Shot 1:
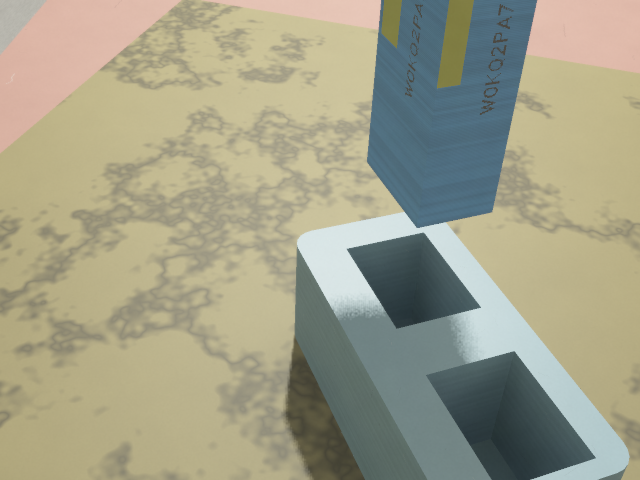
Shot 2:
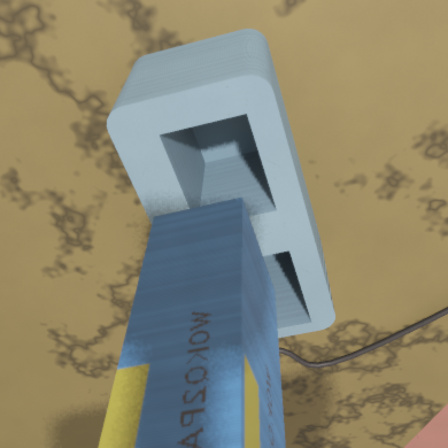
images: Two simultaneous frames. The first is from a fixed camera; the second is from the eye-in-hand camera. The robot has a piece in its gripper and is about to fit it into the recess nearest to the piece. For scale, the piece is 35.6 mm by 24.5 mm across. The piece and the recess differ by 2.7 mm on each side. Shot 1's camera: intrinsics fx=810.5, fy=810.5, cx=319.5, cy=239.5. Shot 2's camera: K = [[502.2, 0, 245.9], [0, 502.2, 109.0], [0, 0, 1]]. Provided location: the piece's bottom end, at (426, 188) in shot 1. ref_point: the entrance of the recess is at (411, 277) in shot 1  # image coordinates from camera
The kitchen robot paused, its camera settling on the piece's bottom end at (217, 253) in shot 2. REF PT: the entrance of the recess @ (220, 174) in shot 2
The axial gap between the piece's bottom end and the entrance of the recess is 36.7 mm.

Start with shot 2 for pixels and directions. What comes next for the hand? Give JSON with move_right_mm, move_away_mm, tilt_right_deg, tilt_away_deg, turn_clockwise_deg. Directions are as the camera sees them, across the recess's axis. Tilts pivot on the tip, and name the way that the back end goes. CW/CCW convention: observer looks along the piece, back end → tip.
{"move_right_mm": -0.7, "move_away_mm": -1.0, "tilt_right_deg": 0, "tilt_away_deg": 0, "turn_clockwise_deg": 0}

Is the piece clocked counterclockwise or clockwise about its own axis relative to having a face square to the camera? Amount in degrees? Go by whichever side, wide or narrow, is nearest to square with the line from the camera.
counterclockwise, 20 degrees

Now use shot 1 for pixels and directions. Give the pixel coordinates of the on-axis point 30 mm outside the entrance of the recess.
(421, 204)

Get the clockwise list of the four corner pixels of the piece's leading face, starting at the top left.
(369, 164), (435, 152), (488, 213), (417, 228)

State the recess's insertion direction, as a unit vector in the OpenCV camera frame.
[-0.04, 0.78, 0.62]

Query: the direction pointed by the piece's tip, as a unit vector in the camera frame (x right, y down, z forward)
[-0.04, 0.78, 0.62]

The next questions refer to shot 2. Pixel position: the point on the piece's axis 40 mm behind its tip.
(208, 391)

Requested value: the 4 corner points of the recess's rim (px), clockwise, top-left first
(159, 134), (246, 113), (276, 210), (197, 227)

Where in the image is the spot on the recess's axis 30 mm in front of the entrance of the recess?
(216, 234)

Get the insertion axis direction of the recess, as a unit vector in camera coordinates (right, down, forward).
[0.00, -0.47, 0.88]

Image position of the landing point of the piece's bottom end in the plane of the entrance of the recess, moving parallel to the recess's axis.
(222, 176)

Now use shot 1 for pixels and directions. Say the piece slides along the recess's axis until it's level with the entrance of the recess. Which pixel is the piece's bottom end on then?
(413, 279)

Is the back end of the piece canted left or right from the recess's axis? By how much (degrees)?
0 degrees
